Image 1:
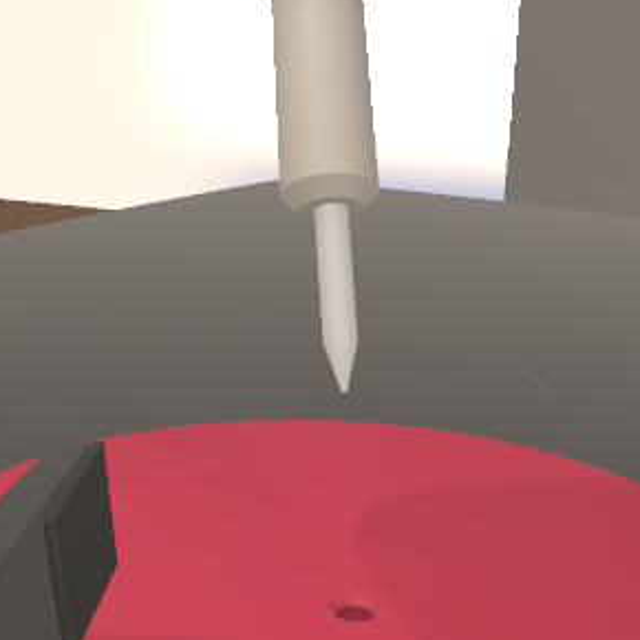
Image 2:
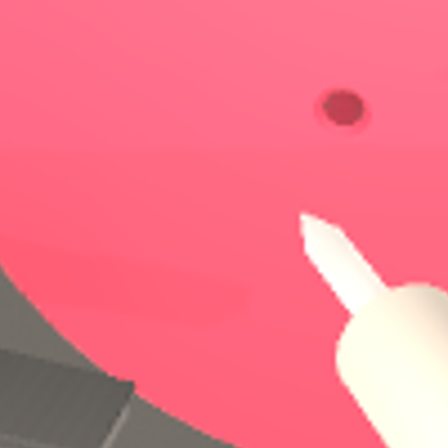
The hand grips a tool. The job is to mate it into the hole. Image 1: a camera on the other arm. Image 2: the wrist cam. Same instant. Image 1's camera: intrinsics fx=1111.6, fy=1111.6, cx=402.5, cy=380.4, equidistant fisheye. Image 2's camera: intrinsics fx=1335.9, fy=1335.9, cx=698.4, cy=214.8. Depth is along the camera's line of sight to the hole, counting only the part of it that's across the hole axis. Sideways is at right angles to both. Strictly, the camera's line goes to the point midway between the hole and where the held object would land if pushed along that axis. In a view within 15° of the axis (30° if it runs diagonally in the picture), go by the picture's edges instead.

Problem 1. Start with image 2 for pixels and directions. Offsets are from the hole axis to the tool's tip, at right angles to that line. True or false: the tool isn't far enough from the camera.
True

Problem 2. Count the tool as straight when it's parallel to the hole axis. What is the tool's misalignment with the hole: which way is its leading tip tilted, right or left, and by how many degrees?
Left, 28 degrees
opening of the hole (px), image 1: [355, 608]
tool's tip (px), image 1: [344, 392]
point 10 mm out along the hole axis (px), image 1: [359, 529]
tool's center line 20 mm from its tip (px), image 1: [331, 216]
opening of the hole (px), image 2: [342, 112]
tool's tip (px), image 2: [303, 215]
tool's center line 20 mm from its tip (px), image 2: [387, 324]
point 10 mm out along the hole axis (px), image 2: [327, 155]
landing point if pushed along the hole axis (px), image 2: [345, 92]
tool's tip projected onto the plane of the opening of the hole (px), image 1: [333, 607]

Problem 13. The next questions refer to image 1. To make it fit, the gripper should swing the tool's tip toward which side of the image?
Left
